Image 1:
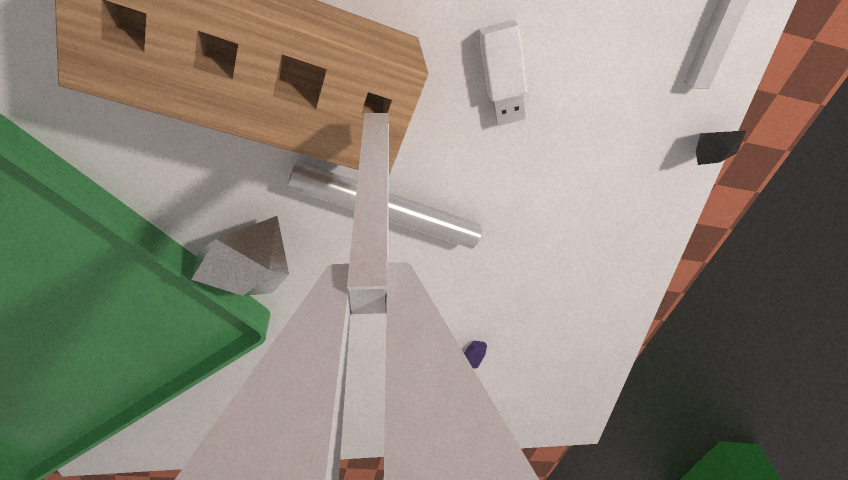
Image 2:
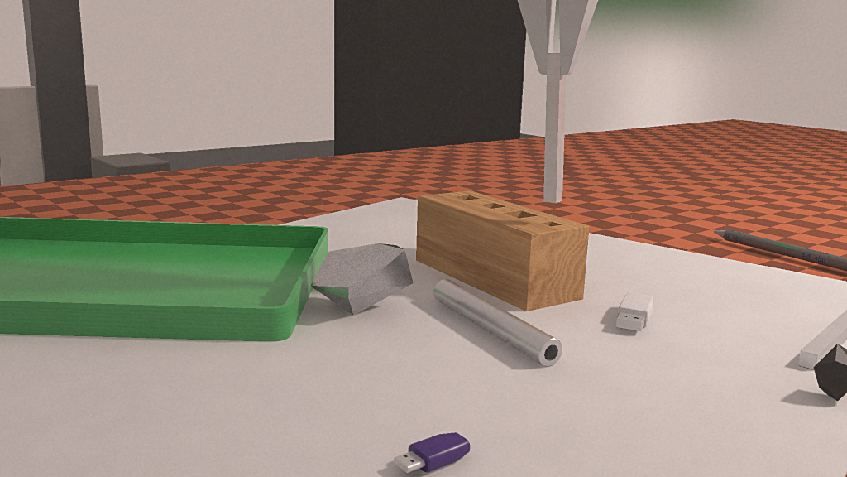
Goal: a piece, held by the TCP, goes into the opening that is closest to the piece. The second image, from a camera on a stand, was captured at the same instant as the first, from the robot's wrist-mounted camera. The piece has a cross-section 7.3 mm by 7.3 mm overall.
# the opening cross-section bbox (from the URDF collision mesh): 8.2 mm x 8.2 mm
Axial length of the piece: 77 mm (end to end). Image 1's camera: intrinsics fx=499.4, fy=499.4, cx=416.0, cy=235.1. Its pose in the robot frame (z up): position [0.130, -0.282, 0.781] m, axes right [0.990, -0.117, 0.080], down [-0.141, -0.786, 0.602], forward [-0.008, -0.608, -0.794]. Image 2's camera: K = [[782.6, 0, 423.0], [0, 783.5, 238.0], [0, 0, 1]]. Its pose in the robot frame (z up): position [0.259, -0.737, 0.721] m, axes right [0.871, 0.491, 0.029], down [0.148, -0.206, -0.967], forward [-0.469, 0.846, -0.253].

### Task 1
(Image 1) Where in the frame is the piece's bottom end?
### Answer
(376,123)

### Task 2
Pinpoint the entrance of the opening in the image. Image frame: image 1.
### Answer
(376,107)

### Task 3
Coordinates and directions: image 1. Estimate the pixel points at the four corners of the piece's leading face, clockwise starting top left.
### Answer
(364,112), (388,112), (389,134), (365,134)

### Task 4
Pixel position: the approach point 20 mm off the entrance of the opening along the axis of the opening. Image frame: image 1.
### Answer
(377,134)

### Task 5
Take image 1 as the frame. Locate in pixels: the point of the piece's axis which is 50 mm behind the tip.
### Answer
(372,218)

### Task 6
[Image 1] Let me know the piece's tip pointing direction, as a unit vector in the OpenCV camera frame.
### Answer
[-0.04, -0.62, 0.79]

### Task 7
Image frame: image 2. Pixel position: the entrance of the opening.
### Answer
(551,224)

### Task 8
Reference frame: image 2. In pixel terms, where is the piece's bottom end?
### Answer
(552,201)

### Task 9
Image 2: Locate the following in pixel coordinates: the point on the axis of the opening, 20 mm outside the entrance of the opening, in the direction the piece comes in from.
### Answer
(554,187)

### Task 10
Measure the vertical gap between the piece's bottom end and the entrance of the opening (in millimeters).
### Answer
12.2 mm

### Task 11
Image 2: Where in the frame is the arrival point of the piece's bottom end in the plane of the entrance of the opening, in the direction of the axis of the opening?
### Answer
(551,224)

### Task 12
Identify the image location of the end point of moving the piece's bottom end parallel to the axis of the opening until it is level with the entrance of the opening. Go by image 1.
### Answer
(376,107)

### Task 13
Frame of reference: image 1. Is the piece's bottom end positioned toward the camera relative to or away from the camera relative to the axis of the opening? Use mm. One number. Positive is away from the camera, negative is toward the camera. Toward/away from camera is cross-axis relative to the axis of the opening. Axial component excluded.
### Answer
0.1

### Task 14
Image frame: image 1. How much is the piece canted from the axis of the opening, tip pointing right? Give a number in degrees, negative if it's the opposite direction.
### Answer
2

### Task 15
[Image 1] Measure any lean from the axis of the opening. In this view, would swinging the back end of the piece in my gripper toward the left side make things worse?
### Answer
Yes

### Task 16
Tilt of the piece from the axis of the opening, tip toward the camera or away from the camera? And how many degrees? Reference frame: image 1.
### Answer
Toward, 1°

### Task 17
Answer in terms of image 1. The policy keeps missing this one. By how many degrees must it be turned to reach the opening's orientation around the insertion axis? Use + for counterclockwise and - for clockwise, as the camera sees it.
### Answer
-21°

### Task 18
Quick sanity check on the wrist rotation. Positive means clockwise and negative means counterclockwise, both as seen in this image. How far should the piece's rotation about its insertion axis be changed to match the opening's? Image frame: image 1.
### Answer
21°
